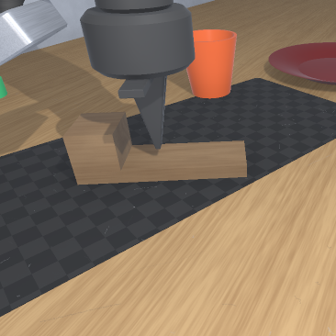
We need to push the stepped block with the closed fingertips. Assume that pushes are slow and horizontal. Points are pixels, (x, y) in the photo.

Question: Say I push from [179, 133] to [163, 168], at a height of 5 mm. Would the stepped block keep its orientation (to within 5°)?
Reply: No.
